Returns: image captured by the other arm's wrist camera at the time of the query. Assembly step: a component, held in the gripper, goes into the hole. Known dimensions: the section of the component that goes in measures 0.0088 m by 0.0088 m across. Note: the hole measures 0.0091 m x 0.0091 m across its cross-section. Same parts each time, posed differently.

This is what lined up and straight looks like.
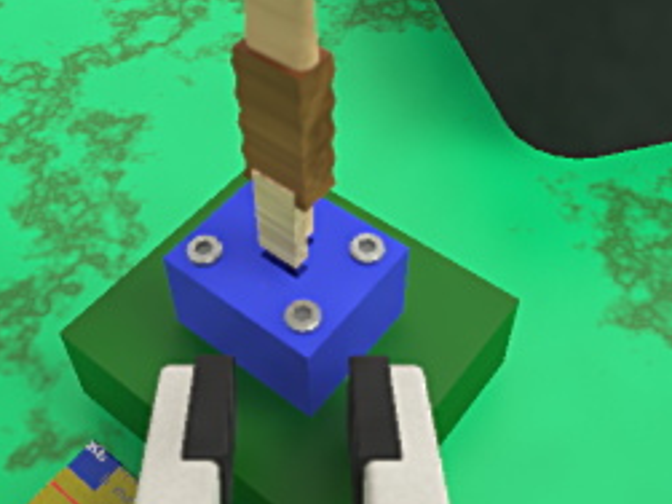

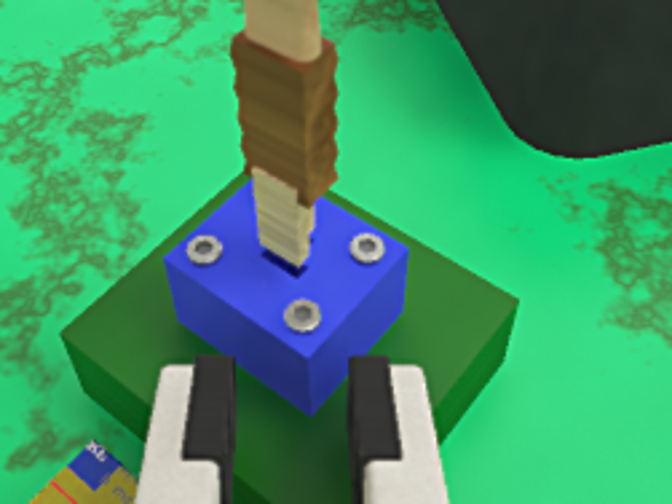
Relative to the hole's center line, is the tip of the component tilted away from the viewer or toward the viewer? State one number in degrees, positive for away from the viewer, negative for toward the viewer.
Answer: 0.0
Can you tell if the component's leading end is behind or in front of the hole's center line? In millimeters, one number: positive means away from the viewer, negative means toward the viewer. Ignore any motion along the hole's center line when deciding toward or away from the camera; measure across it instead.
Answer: -2
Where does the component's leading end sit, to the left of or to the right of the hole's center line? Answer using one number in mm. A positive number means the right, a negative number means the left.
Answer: 0
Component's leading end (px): (294, 240)
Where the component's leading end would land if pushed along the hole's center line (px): (295, 261)
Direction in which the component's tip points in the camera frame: [0.04, 0.67, 0.74]
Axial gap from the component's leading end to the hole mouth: 6 mm

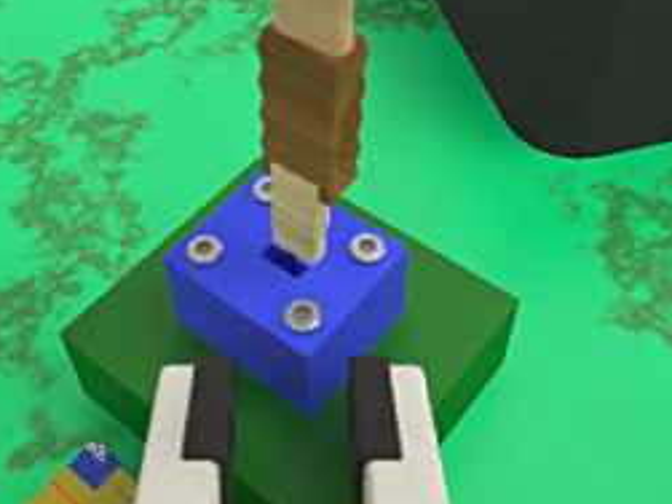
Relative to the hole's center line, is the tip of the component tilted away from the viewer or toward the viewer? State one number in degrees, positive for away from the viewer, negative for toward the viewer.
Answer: 0.5
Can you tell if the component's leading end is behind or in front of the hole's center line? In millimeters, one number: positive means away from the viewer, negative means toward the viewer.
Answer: -4
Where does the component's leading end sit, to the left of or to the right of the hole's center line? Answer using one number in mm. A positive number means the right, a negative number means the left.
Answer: 3
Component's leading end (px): (308, 238)
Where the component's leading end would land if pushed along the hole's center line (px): (309, 269)
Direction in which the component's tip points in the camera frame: [0.00, 0.66, 0.75]
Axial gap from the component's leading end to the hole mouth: 9 mm

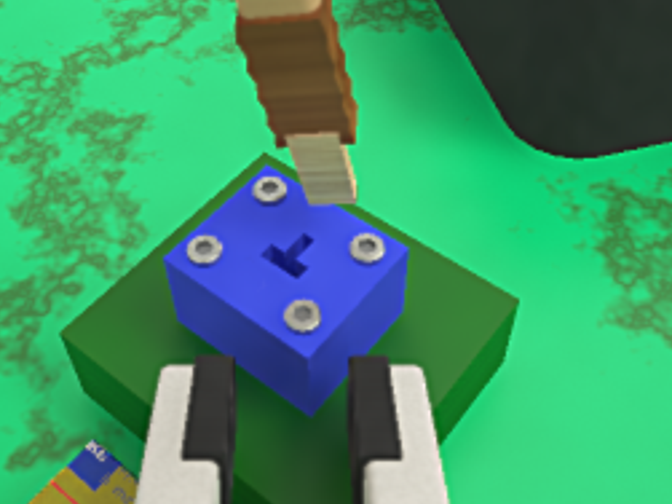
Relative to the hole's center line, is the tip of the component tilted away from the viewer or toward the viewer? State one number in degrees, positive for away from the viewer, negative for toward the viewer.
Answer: 5.6
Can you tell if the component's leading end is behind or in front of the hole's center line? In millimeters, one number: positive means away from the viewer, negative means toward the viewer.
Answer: 8
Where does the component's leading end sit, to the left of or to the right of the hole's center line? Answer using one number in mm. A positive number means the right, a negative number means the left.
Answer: 8
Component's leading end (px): (334, 185)
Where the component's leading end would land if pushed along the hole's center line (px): (335, 216)
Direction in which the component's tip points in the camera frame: [0.21, 0.58, 0.79]
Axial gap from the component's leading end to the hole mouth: 9 mm

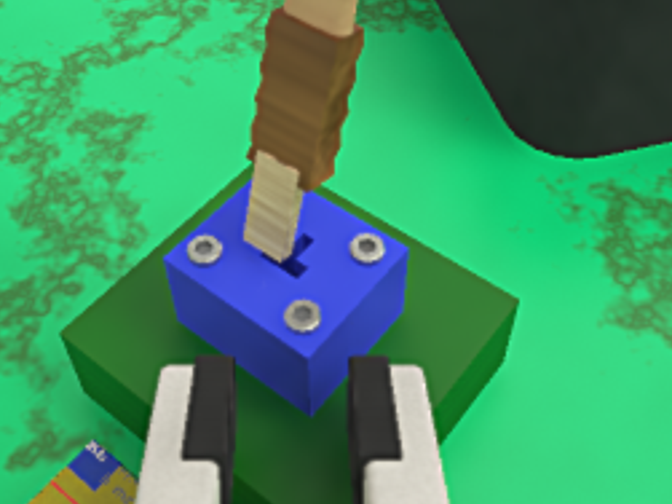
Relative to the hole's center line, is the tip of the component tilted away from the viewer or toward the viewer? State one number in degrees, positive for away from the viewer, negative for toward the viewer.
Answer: -11.2
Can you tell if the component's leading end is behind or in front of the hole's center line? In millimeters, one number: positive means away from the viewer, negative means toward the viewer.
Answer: 2
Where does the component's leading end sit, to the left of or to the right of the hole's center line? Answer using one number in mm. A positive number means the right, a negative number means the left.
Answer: -3
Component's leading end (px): (276, 240)
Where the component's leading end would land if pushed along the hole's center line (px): (276, 245)
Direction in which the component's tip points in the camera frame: [-0.15, 0.80, 0.58]
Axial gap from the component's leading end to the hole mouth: 1 mm

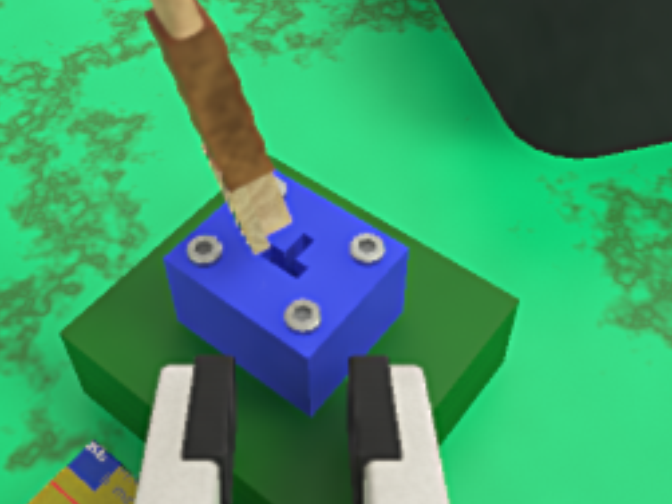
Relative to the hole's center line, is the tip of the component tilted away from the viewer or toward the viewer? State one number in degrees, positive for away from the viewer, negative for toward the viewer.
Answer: -6.7
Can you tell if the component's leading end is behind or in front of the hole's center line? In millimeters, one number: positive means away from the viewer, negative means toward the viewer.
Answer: -1
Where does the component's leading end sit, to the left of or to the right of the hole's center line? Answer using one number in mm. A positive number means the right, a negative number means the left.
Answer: -4
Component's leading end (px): (268, 229)
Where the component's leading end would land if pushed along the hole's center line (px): (270, 256)
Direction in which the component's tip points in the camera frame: [0.27, 0.71, 0.65]
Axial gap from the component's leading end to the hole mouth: 8 mm

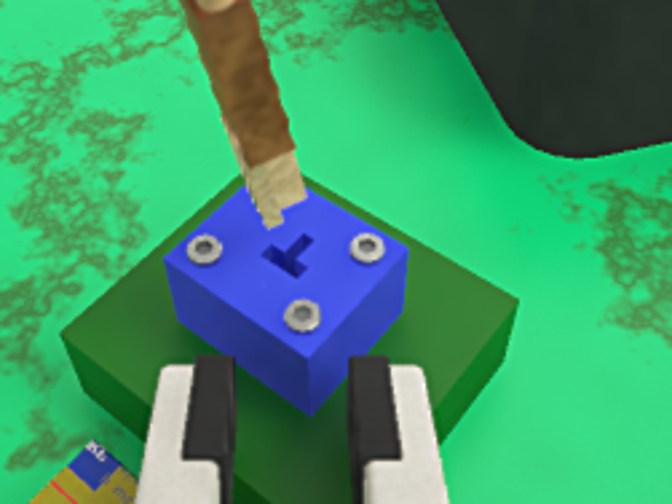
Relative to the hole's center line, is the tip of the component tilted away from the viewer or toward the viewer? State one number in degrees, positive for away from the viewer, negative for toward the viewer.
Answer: -2.4
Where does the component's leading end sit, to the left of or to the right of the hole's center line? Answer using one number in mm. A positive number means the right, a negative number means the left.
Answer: -2
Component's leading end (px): (282, 203)
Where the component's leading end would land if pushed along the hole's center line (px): (285, 252)
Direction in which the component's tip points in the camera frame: [0.22, 0.68, 0.70]
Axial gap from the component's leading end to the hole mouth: 14 mm

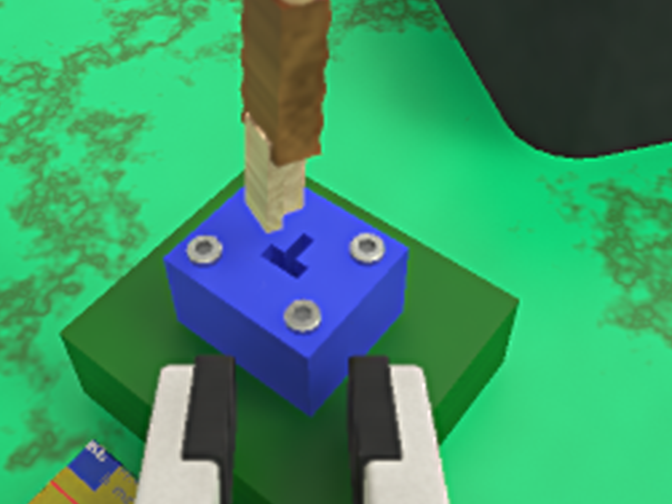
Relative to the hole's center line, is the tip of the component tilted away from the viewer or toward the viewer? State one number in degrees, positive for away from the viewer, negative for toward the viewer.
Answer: -5.6
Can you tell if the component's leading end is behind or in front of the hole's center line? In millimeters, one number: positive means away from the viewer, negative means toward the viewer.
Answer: 1
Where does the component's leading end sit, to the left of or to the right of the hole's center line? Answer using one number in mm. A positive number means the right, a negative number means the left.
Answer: -2
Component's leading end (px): (277, 211)
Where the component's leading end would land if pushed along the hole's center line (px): (280, 248)
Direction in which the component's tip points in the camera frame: [-0.03, 0.74, 0.67]
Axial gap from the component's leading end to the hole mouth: 11 mm
